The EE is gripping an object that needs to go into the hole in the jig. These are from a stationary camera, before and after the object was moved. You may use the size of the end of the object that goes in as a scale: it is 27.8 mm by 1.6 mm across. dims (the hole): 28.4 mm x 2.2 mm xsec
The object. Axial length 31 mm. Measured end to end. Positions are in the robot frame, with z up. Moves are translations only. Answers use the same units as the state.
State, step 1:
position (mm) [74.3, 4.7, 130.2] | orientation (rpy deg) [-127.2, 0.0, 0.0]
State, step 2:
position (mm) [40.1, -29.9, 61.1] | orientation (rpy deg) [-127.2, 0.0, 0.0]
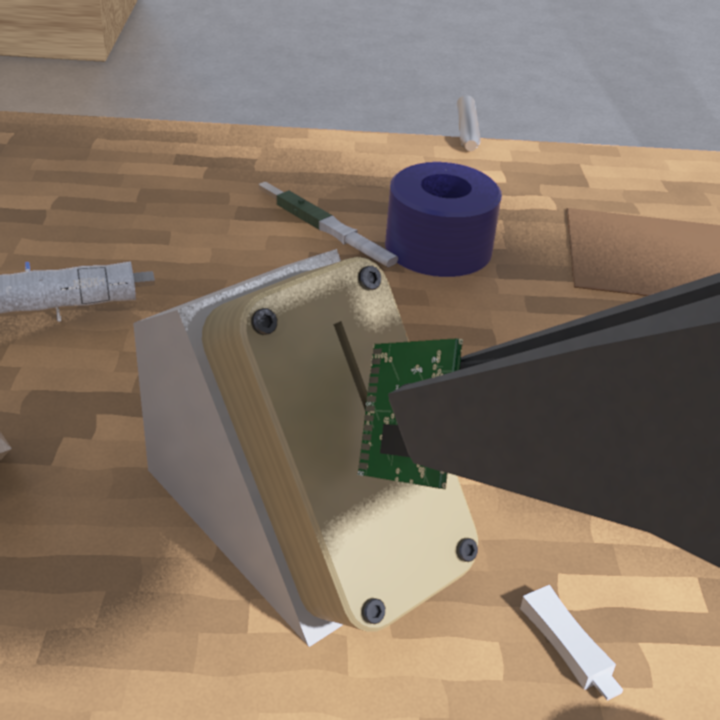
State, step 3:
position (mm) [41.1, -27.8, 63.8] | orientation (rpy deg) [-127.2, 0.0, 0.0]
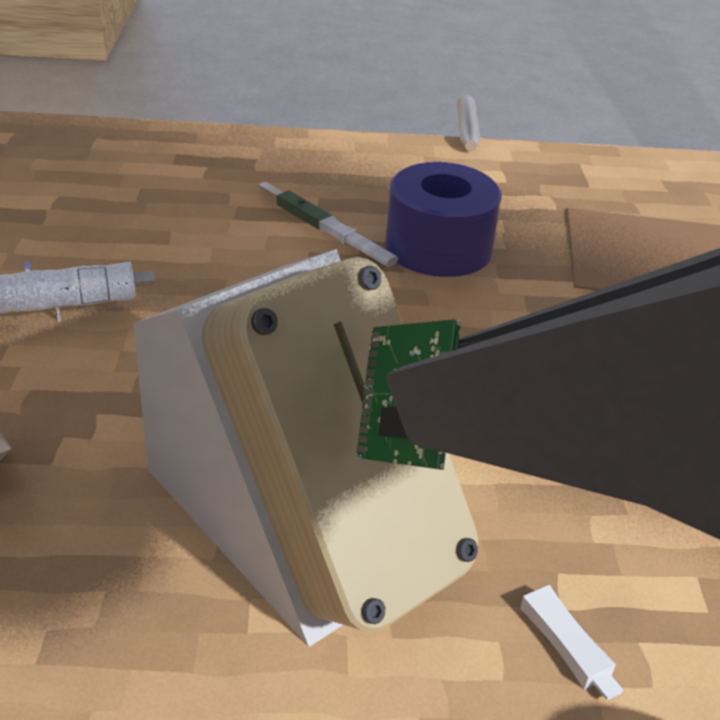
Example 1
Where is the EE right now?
[41.1, -27.8, 63.8]
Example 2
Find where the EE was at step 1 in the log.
[74.3, 4.7, 130.2]
